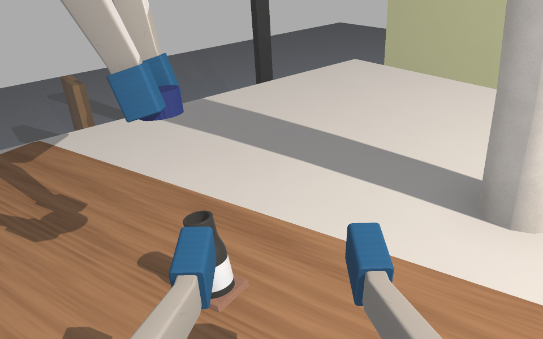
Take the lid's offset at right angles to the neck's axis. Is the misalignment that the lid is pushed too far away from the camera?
Yes

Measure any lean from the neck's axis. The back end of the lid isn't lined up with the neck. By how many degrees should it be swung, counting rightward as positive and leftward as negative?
-4°

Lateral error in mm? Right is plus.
-3.4 mm

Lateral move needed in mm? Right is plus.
3.4 mm
